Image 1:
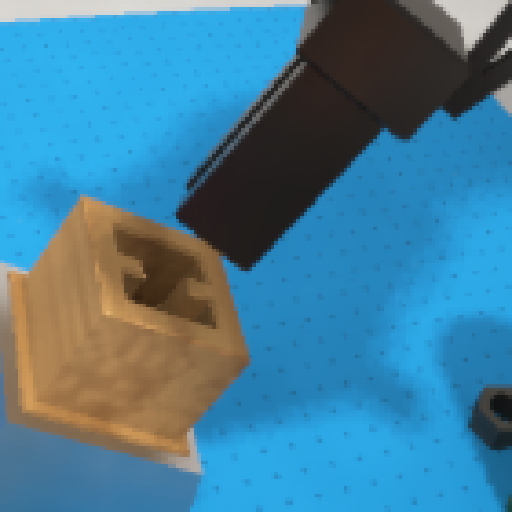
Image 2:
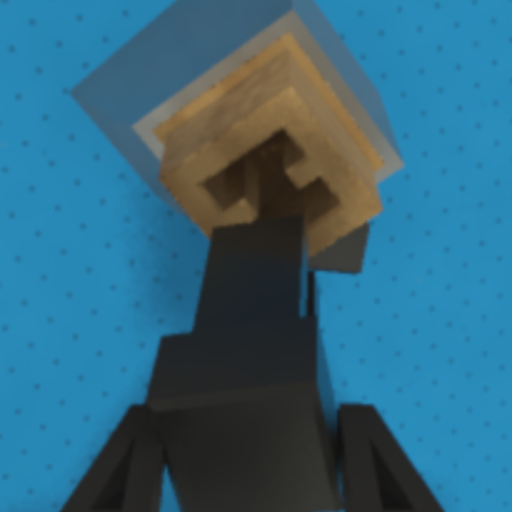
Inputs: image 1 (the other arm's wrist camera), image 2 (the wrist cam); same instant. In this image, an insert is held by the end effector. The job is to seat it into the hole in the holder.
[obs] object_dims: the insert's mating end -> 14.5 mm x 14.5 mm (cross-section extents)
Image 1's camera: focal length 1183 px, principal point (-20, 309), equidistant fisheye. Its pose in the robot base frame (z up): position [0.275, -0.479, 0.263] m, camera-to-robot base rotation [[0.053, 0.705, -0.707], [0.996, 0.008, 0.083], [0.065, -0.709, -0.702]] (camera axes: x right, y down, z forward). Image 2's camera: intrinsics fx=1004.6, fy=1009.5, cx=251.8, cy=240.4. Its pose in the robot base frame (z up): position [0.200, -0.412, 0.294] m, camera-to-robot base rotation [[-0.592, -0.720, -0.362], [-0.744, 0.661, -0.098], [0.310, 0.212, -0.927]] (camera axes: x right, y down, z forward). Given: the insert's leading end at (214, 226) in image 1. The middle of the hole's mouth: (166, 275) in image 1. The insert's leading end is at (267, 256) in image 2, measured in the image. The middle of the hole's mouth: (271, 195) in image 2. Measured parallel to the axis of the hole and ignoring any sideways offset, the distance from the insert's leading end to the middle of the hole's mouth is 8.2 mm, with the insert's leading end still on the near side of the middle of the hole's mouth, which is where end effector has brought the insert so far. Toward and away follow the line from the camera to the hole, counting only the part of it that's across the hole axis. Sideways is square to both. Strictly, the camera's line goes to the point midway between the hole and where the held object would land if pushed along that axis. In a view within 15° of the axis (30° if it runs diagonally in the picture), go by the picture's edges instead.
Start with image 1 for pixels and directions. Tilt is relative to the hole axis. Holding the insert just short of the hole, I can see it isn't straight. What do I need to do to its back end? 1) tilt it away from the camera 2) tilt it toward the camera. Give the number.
2

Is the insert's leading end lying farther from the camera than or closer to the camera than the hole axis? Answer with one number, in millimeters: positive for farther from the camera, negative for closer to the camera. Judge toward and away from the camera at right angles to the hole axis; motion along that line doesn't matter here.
7.0

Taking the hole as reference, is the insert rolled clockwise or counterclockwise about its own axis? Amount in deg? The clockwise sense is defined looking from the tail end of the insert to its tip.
clockwise, 25°

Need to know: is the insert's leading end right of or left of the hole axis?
right

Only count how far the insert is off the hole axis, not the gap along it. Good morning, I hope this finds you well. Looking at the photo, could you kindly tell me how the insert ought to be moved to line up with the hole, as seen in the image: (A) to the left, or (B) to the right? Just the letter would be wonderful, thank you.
A

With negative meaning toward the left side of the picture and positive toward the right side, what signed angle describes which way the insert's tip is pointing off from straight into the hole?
-4°

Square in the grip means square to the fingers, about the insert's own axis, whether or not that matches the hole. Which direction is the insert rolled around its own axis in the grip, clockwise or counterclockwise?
counterclockwise
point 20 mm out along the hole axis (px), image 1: (238, 184)
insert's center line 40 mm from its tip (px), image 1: (381, 42)
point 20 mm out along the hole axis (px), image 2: (273, 251)
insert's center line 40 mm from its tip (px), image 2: (251, 418)
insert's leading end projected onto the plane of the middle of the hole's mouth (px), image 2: (266, 234)
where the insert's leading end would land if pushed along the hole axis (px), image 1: (186, 261)
